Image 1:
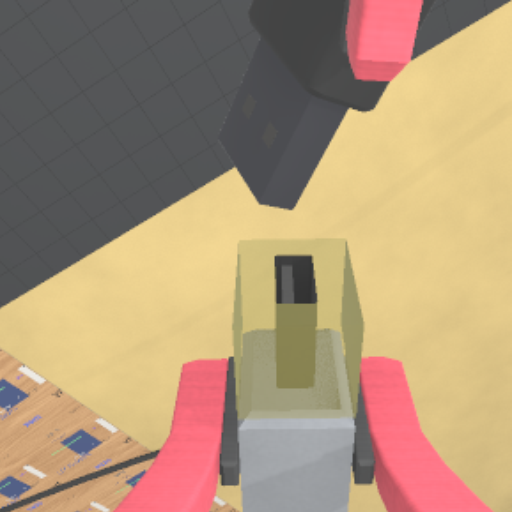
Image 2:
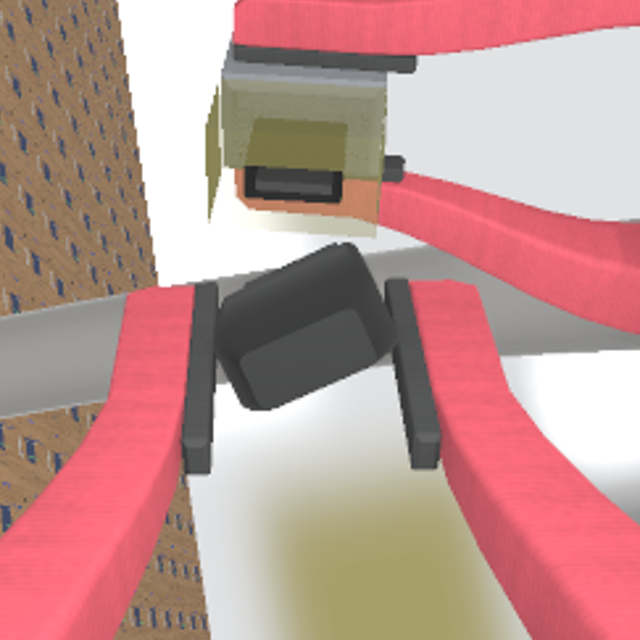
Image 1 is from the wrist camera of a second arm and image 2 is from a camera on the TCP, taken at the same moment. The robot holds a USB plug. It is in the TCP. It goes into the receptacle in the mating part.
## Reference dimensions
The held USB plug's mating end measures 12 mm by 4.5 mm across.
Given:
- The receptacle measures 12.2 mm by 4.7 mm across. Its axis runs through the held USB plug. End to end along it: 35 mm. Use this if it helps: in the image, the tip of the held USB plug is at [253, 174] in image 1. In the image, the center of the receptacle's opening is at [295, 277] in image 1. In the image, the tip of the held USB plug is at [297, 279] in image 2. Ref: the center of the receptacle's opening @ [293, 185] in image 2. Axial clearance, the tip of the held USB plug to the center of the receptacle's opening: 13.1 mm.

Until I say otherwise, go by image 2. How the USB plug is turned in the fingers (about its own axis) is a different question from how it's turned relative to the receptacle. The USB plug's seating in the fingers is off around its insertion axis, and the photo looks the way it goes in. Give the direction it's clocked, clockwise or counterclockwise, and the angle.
counterclockwise, 23.5°
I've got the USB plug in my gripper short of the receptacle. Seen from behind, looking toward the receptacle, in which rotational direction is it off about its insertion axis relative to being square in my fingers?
Counter-clockwise
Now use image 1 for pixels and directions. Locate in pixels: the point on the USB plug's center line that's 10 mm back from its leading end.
[297, 84]
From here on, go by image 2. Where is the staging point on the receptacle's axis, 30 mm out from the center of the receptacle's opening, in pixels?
[269, 343]
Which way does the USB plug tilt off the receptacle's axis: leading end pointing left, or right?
Left
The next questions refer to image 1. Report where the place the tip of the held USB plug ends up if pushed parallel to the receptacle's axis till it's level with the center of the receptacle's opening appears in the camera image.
[256, 285]
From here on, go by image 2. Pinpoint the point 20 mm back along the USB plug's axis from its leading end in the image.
[302, 319]
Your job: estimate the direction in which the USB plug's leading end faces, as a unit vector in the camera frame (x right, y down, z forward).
[-0.01, -0.28, 0.96]
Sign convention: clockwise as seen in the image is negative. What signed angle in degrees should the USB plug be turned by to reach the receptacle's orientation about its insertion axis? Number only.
-26.8
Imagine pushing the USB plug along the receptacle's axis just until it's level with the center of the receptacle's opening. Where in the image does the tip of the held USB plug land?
[305, 216]
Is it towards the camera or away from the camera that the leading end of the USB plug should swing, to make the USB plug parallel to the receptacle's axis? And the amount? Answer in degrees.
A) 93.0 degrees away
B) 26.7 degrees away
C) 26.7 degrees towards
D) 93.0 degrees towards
C
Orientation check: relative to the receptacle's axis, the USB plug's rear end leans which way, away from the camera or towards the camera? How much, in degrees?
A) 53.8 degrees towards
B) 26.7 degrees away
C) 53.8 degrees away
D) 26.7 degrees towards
D
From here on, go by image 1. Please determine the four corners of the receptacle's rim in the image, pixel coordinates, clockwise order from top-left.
[274, 255], [312, 254], [317, 303], [275, 303]
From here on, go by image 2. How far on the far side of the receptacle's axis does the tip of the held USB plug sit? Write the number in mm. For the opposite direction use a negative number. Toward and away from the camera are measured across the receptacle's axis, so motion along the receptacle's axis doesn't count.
4.4
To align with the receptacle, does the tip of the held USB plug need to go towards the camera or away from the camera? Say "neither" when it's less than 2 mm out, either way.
Towards
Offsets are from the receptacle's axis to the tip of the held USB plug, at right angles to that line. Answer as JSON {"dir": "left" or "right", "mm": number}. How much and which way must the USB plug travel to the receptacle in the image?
{"dir": "left", "mm": 2.0}
